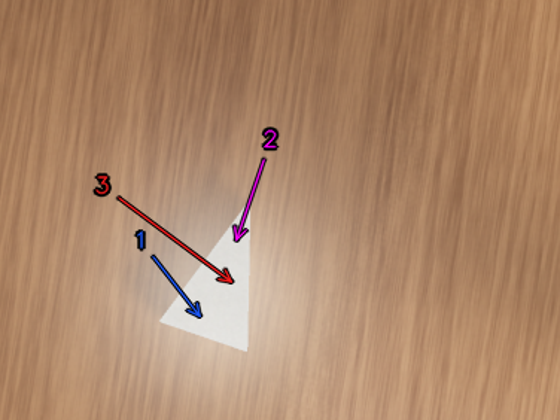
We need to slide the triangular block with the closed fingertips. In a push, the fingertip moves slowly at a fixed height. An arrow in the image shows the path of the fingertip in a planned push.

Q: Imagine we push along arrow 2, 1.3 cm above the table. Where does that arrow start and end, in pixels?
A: From (264, 159) to (236, 239)

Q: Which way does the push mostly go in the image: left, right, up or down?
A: down

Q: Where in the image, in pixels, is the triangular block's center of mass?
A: (218, 291)

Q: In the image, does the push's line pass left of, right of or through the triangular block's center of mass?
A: Through it

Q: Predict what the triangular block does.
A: It slides along with almost no turn.
